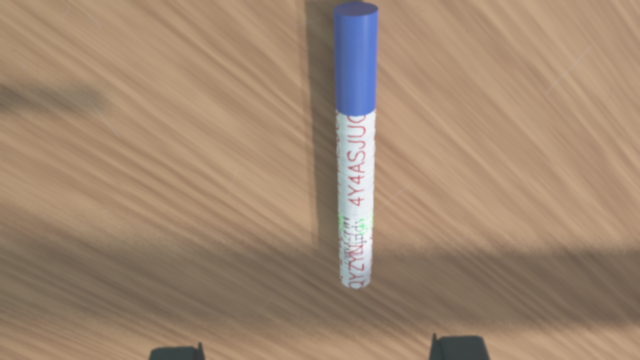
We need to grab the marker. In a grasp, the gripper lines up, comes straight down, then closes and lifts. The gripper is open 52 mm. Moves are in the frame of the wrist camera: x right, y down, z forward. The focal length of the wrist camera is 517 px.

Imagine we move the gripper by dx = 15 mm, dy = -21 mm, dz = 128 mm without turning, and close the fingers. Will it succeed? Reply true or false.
true
